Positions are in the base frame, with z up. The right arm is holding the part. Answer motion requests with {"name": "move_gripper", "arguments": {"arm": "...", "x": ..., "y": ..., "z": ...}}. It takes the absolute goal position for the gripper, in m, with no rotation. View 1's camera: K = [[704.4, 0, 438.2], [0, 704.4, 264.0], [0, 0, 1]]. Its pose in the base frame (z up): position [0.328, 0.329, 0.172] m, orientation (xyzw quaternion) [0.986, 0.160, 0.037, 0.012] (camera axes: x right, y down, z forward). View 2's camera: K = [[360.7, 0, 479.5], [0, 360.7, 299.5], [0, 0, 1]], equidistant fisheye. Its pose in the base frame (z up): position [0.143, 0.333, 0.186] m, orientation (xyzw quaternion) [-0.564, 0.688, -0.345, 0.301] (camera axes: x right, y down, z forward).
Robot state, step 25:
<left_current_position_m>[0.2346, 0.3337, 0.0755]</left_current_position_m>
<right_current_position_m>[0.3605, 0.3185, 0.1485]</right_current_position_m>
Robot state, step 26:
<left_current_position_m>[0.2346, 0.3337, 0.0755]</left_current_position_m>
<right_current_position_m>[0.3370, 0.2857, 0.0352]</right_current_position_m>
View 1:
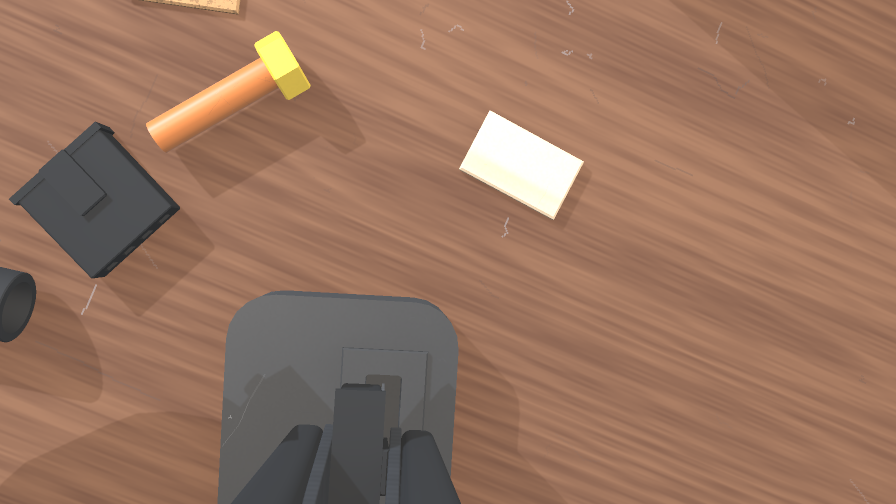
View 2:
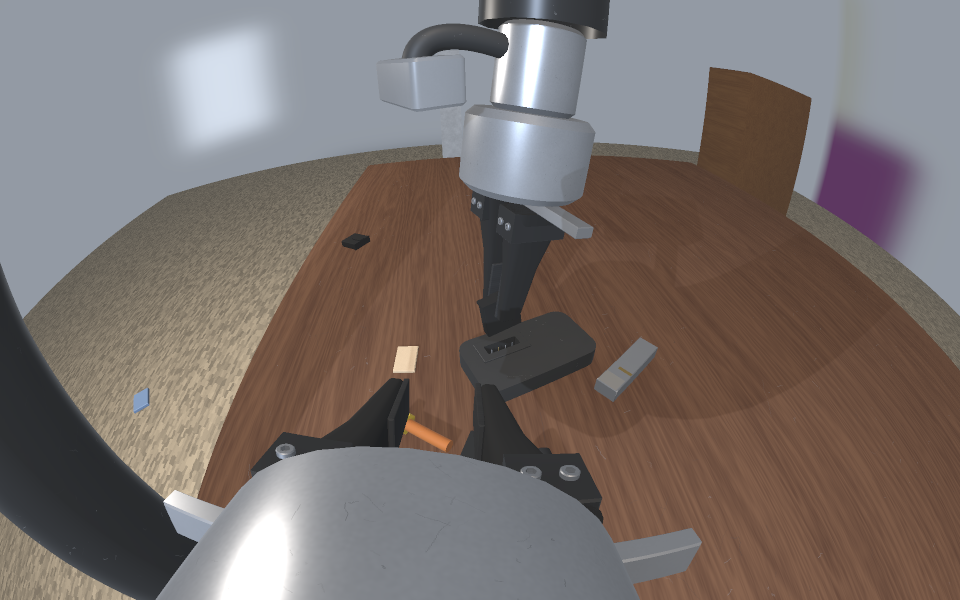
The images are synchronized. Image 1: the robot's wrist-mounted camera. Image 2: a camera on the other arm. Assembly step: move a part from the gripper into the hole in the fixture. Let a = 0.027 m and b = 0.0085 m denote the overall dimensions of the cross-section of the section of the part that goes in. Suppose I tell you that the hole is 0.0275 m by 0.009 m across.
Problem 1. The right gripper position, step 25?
[0.3605, 0.3185, 0.1485]

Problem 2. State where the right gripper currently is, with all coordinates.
[0.3370, 0.2857, 0.0352]

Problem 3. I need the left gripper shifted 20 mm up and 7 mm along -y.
{"name": "move_gripper", "arguments": {"arm": "left", "x": 0.2346, "y": 0.3267, "z": 0.0955}}
